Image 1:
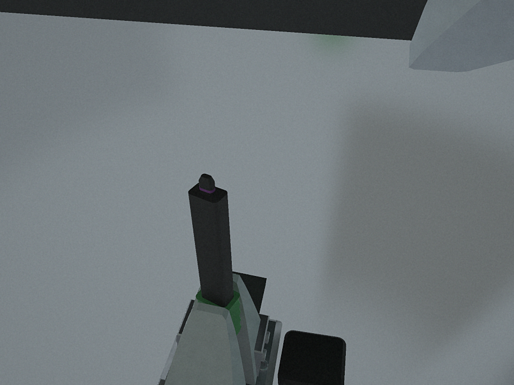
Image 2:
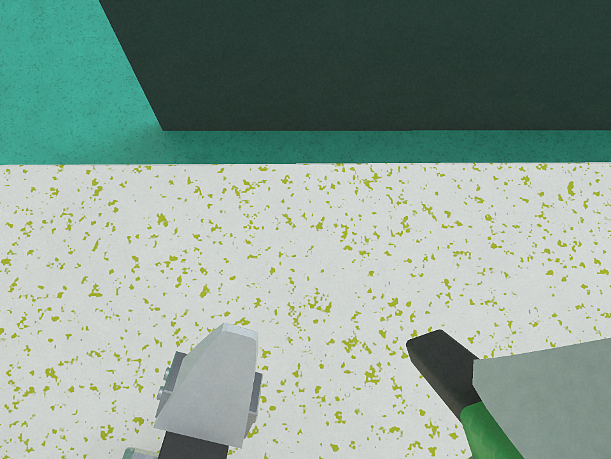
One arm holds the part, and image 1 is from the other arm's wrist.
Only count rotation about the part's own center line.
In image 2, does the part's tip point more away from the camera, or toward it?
Away
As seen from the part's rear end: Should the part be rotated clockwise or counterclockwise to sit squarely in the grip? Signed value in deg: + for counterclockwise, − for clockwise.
-20.3
